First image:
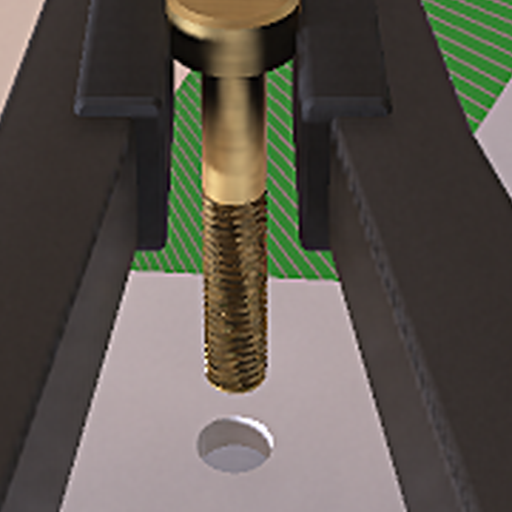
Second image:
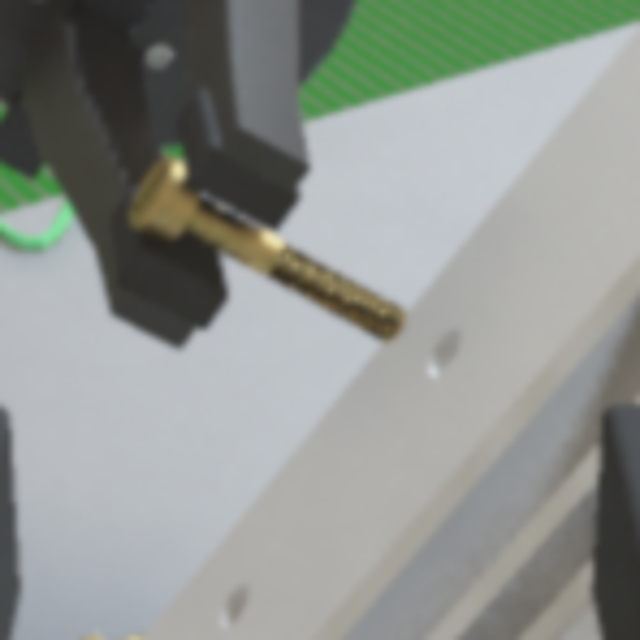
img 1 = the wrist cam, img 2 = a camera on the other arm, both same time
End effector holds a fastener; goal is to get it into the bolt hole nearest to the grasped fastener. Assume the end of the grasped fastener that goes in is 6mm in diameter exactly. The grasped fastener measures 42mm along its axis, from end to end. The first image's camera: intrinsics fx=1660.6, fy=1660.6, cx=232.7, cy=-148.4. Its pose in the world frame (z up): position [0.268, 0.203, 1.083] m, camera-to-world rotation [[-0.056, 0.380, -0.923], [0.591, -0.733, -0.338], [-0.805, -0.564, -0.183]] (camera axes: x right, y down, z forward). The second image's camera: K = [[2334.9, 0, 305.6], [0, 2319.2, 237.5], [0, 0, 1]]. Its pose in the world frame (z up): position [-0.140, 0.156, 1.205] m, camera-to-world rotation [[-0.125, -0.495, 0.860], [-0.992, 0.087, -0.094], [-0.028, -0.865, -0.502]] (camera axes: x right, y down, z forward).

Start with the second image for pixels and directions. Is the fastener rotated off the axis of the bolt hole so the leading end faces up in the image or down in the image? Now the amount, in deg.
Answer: 0°
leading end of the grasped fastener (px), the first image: [236, 374]
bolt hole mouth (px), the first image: [234, 444]
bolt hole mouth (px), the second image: [444, 352]
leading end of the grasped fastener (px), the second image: [395, 326]
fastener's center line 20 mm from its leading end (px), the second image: [281, 263]
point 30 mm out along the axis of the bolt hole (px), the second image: [274, 258]
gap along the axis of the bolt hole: 8.8 mm
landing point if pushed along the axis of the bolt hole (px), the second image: [444, 353]
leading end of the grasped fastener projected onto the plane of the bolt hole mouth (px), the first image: [236, 443]
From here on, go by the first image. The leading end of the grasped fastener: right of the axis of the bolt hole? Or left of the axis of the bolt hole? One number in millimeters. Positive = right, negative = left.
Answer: +0.2
